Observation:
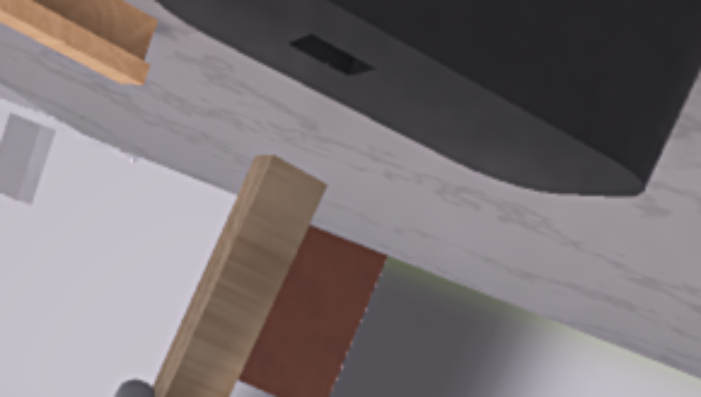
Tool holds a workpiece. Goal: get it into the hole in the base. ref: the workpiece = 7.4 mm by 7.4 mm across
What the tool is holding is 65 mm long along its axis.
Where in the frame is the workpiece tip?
(290,169)

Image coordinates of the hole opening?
(330,56)

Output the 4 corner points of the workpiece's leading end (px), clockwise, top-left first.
(255,155), (273,154), (328,184), (306,183)

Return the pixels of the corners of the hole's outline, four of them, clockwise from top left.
(287,44), (311,34), (376,68), (348,76)

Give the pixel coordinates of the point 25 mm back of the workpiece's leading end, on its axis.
(203,363)

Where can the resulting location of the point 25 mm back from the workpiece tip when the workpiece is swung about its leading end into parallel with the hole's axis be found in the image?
(214,367)

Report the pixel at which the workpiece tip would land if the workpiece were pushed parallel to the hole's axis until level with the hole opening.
(334,58)

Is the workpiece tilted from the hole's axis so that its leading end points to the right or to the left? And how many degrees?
Right, 3°

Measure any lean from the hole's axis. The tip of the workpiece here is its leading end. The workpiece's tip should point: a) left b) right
a

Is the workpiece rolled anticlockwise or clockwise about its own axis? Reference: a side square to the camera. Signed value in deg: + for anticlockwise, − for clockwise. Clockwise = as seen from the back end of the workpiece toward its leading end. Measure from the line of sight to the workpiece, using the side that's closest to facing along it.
-17

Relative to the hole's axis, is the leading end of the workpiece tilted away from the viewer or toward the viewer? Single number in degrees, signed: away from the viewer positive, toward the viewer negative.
+1
